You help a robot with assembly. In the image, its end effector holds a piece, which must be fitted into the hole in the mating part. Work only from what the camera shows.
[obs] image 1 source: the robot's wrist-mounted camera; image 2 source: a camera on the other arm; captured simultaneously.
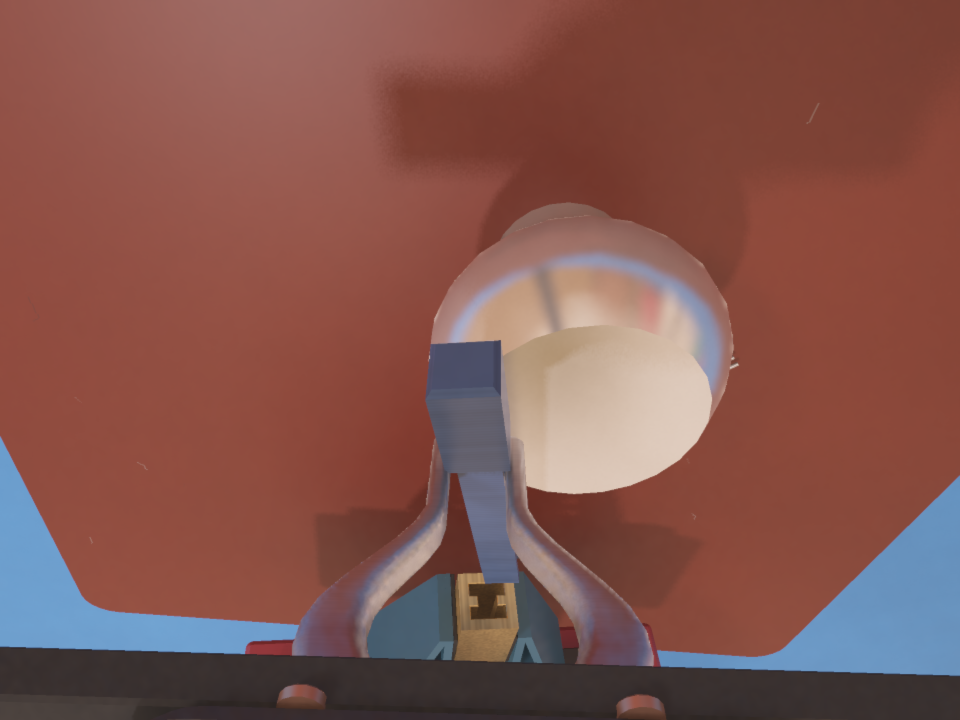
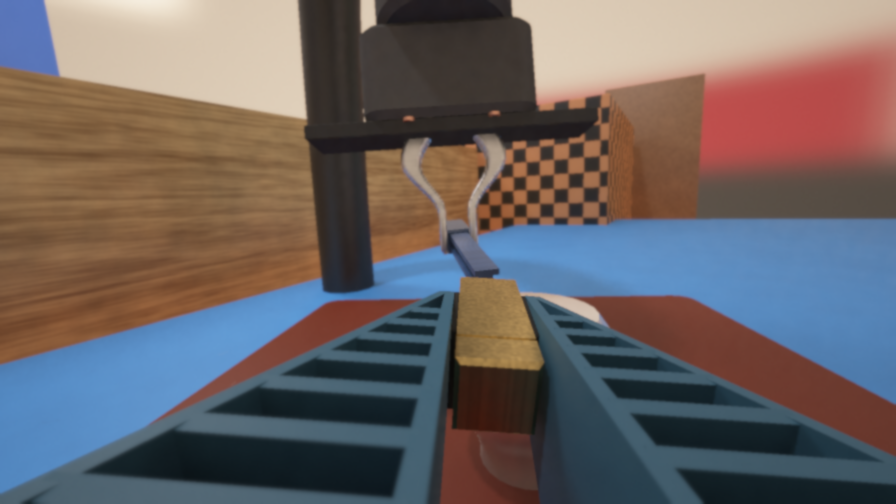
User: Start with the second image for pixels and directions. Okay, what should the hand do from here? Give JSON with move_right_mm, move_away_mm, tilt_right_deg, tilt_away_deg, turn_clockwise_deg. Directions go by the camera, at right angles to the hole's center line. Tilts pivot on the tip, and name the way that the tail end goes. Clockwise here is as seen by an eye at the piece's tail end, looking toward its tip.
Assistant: {"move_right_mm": -1.2, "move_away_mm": -0.9, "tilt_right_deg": 12, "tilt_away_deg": 2, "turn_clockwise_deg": -6}
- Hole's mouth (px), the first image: (487, 600)
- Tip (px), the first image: (502, 566)
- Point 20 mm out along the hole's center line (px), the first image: (497, 565)
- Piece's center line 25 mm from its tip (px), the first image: (492, 514)
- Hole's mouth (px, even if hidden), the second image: (485, 303)
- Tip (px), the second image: (487, 281)
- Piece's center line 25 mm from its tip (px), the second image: (470, 257)
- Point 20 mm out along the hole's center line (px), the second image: (482, 277)
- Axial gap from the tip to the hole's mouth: 18 mm
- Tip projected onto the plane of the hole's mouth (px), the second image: (490, 305)
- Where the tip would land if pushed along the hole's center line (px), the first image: (492, 597)
